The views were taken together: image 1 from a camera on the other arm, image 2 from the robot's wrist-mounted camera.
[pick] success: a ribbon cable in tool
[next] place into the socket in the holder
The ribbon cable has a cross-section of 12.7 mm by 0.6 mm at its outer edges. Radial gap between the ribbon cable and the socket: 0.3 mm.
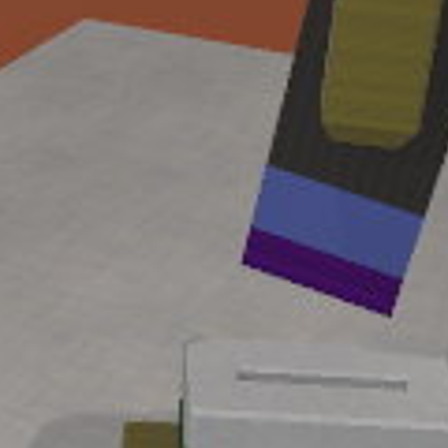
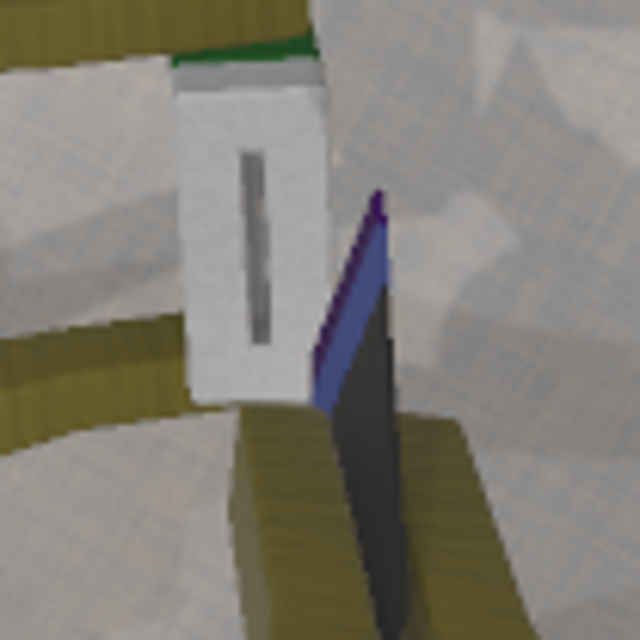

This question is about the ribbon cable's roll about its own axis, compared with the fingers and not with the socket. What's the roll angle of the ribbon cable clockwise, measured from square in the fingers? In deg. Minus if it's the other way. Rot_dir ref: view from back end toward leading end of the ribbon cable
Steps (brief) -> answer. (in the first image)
Across its leading end, its midline runs from x=241, y=262 to x=391, y=315
Square in the fingers, that would run from x=239, y=270 to x=392, y=307
So it's rolled about 10° clockwise
=> +10
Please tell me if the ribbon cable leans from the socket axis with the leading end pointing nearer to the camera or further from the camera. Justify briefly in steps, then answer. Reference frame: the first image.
If it were straight, the ribbon cable would be seen about 56° from end-on
It's seen about 53° from end-on
Its back end leans 56 - 53 = 3° nearer to the camera, so its leading end points further from the camera
=> Further
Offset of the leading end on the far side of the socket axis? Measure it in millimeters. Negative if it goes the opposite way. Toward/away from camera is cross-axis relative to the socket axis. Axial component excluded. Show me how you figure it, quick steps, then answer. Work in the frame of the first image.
The first image: leading end at x=315, y=288, socket at x=324, y=378
The second image: leading end at x=346, y=275, socket at x=258, y=252
Let g be the gap along the axis, d the offset away from the first image's camera, and s the offset to the right in the first image
s ≈ -1.8 mm
In the first image it looks 6.9 mm out along the axis: 0.79 g + 0.61 d + 0.01 s = 6.9
In the second image it looks 5.1 mm across the axis (right is positive): 0.96 d - 0.27 s = 5.1
Solving: g = 5.0 mm, d = 4.8 mm
=> +4.8
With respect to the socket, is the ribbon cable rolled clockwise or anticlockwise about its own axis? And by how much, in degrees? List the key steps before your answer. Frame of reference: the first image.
Across its leading end, its midline runs from x=241, y=262 to x=391, y=315
Matched to the socket, that would run from x=238, y=277 to x=391, y=299
So it's rolled about 19° clockwise
=> 19° clockwise
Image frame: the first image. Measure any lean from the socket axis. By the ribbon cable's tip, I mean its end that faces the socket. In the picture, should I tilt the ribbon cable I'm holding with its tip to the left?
No
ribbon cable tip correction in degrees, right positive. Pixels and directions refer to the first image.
6
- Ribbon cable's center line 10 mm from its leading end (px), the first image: x=344, y=189
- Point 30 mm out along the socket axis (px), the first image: x=379, y=32
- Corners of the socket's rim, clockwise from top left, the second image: x=243, y=155, x=263, y=154, x=272, y=346, x=253, y=347
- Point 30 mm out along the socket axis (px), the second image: x=290, y=534
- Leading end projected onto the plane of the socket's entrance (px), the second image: x=339, y=238
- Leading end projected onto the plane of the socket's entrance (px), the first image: x=307, y=338
